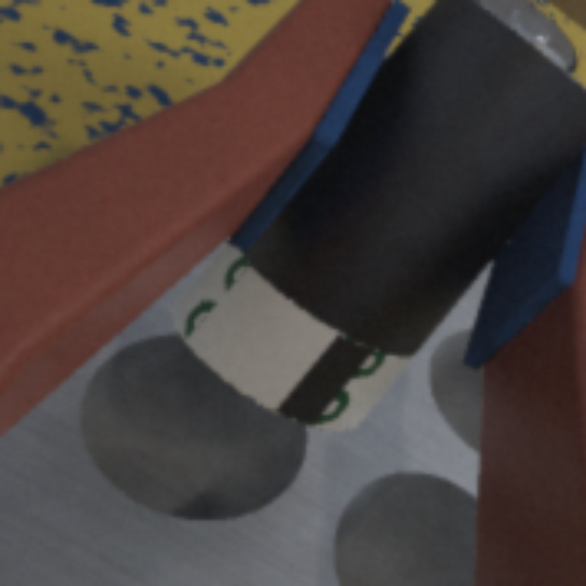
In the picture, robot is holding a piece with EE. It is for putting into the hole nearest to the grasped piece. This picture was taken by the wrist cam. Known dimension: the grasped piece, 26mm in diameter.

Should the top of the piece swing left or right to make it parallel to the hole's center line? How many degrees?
0°
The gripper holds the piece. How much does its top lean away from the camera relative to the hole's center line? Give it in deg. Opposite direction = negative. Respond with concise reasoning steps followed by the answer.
If it were straight, the piece would be seen about 45° from end-on
It's seen about 72° from end-on
Its top leans 72 - 45 = 27° farther from the camera, so its leading end points closer to the camera
So: 27
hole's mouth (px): (202, 421)
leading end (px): (269, 365)
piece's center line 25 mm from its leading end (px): (404, 202)
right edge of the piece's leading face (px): (358, 423)
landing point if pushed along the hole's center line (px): (219, 425)
